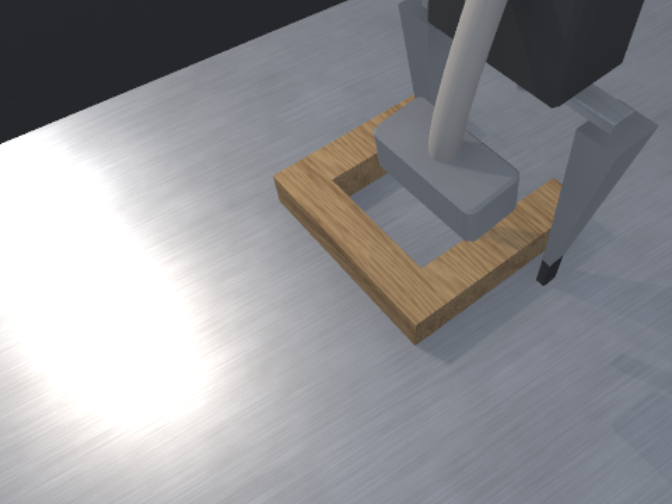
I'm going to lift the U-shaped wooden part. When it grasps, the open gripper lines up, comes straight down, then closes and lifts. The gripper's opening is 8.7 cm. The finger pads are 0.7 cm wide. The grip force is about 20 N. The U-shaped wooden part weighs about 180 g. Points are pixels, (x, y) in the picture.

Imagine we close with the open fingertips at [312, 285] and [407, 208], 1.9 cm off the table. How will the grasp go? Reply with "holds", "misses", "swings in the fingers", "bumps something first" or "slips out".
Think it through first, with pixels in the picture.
Way in: clear.
The fingers overlap it by 0.8 cm from their tips.
Width at the pads: 2.9 cm
Once gripped, the pads press on it about 5° from head-on.
Weight: about 180 g
Center of mass: [409, 212], 4.6 cm horizontally from the middle of where it's gripped
The pads can hold that.
Answer: holds
